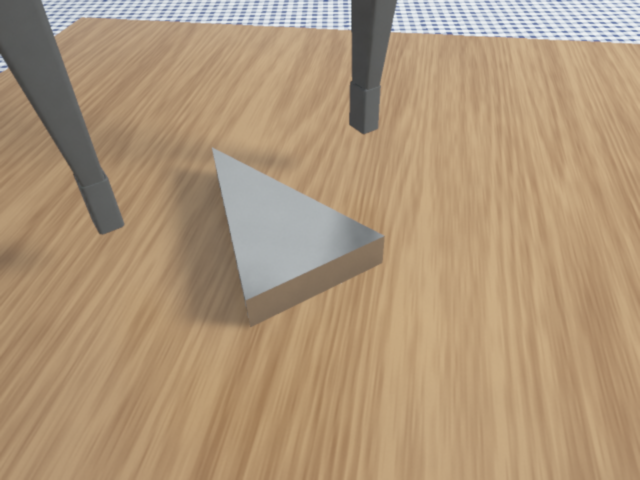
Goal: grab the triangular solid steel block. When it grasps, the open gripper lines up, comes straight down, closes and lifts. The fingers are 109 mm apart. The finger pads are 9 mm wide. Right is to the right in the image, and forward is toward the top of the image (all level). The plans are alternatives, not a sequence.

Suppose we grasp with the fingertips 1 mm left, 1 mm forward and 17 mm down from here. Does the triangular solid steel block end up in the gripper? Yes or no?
Yes

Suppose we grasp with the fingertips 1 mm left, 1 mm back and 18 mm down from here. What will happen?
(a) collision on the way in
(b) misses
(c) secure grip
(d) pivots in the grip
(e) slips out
c

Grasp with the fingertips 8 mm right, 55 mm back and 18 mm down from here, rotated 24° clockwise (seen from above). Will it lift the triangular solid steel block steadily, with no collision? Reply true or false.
false

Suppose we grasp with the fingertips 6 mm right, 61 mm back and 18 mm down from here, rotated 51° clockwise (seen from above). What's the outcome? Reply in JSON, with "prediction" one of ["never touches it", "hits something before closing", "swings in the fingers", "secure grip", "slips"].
{"prediction": "slips"}

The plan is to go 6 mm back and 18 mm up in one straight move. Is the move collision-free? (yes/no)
yes

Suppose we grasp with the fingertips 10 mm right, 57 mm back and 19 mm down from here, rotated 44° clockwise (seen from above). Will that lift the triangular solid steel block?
No.

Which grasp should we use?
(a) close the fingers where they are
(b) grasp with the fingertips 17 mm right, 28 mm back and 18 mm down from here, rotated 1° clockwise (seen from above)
(b)

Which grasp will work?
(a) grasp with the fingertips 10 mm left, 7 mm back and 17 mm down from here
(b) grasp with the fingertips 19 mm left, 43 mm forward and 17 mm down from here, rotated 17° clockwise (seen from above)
(a)

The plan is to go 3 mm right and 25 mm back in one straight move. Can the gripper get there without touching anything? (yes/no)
yes

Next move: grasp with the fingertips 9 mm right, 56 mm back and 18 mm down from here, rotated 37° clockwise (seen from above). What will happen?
It slips out as the fingers close.
